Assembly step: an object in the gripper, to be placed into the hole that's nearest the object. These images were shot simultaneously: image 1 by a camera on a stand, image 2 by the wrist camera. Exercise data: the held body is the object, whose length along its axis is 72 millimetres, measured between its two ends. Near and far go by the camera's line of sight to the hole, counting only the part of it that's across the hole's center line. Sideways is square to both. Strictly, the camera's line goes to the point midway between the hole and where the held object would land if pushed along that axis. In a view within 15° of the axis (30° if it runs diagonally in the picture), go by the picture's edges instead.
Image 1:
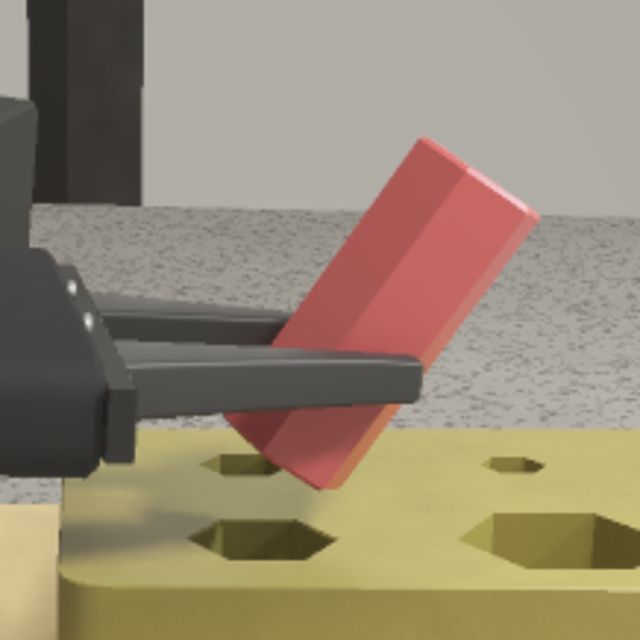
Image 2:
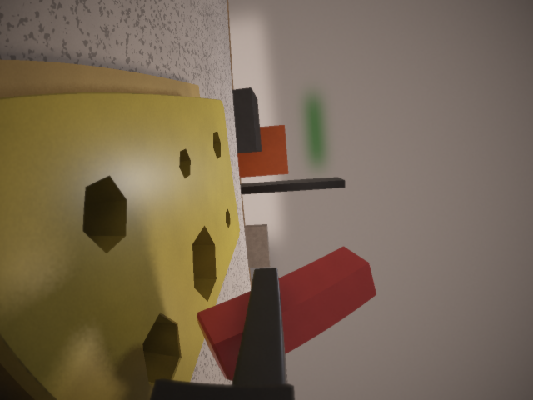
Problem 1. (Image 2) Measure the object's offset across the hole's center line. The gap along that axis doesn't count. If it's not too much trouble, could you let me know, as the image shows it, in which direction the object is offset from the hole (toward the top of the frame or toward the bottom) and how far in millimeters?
Toward the top of the frame, 3 mm

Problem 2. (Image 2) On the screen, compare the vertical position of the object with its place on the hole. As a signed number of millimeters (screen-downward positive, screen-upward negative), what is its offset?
-3 mm

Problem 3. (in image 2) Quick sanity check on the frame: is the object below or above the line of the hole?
Above

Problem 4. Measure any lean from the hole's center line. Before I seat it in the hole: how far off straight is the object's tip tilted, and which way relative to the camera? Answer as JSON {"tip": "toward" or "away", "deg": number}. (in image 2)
{"tip": "toward", "deg": 20}

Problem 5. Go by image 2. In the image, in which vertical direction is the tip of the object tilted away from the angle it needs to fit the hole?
Down

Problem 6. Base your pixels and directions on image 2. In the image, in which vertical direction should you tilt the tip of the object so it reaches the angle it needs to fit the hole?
Up

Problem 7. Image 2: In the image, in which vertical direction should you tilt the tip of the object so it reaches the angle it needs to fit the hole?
Up
